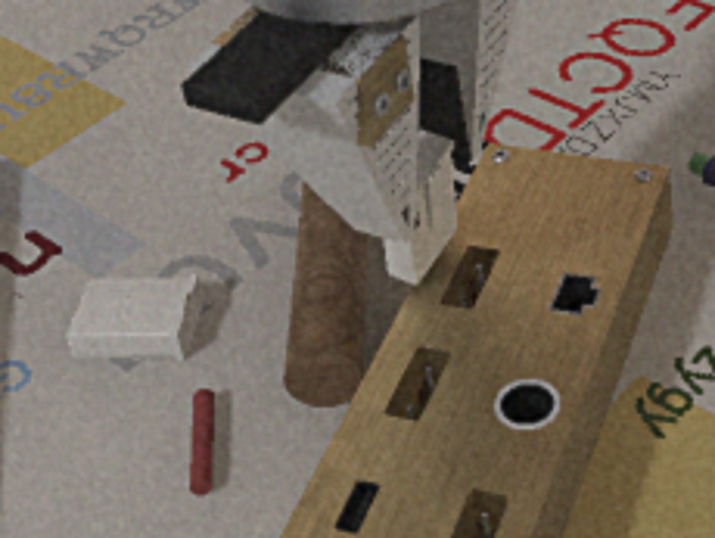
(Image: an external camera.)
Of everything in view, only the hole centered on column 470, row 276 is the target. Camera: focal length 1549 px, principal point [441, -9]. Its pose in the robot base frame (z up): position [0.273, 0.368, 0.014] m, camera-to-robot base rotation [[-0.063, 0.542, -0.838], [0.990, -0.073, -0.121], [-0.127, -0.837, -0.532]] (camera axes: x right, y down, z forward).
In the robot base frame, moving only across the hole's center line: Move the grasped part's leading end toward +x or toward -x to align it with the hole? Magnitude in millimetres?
+x, 7 mm
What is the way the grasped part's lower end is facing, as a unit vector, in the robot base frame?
[-0.12, -0.07, -0.99]
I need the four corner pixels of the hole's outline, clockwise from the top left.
[468, 245], [501, 250], [472, 310], [438, 304]
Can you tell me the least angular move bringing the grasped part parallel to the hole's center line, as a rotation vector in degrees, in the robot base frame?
[4, -7, 0]
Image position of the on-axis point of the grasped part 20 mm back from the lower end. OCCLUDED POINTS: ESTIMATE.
[417, 194]
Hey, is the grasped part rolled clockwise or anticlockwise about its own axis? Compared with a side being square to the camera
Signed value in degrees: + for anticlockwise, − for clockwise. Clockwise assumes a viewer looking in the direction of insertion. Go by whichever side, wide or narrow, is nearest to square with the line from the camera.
-35
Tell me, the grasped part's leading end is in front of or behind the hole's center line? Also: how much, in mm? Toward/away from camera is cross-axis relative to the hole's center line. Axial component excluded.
Behind, 9 mm
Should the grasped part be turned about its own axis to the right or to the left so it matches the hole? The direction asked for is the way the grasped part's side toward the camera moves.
Right
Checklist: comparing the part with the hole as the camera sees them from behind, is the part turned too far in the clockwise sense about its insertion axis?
Yes
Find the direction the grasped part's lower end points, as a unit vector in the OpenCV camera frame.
[0.07, 0.77, 0.63]
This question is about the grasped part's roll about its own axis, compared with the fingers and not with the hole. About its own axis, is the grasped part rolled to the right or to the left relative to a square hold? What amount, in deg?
0°
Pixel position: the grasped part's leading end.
[423, 250]
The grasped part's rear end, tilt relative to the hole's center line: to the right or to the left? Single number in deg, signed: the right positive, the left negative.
3
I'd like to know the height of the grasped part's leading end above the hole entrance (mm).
3 mm
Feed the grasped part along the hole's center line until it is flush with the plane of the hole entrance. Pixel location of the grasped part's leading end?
[425, 260]
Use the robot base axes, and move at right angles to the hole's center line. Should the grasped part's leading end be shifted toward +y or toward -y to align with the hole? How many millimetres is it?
+y, 12 mm
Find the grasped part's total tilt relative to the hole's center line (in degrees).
8°
